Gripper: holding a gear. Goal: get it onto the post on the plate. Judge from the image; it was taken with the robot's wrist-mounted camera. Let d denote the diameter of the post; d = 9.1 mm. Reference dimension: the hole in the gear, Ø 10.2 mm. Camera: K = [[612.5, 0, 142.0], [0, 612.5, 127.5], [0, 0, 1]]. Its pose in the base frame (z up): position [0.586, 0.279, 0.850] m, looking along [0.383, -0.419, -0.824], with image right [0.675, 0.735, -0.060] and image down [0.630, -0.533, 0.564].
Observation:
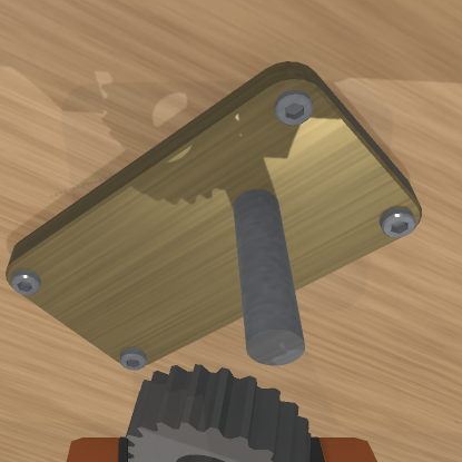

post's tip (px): (275, 348)
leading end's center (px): (221, 416)
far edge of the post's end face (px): (276, 365)
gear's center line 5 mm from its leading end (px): (215, 450)
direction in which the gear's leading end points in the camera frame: [0.27, -0.59, 0.76]
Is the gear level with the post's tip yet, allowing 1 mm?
no
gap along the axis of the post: 10 mm
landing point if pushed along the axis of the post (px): (219, 358)
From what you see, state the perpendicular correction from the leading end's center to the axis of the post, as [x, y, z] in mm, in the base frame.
[3.3, 8.6, 0.0]
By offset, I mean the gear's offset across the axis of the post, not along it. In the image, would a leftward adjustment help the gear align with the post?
No
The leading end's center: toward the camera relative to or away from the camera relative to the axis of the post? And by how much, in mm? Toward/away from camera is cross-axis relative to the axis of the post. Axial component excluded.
away, 2 mm
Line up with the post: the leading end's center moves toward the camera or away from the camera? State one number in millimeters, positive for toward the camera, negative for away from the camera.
2
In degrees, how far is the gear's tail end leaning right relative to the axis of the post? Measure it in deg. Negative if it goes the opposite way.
-12.7
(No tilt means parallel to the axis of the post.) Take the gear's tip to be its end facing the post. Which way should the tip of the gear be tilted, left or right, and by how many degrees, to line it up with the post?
Left, 12.7 degrees
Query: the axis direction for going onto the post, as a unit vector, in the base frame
[0.00, 0.00, -1.00]
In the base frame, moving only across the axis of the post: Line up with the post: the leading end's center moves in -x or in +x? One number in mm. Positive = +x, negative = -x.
3
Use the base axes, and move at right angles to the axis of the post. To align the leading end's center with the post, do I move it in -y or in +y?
+y
